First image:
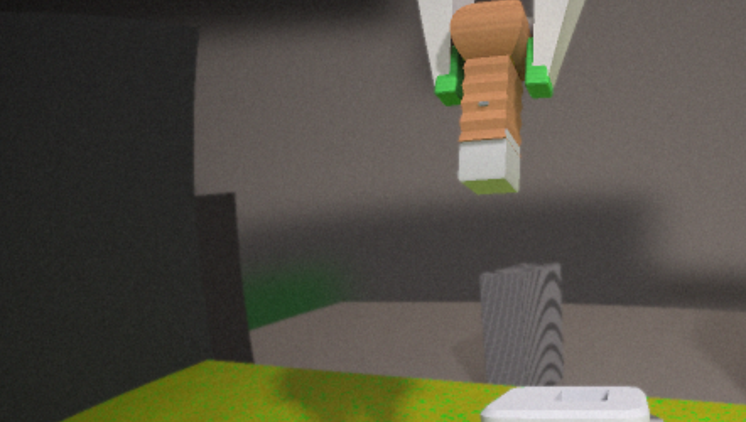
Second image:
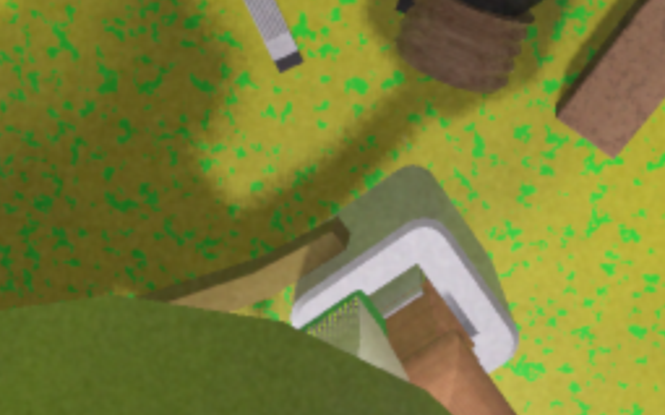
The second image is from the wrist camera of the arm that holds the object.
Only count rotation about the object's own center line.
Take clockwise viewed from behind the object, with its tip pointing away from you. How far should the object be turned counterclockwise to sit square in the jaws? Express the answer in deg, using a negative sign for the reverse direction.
0
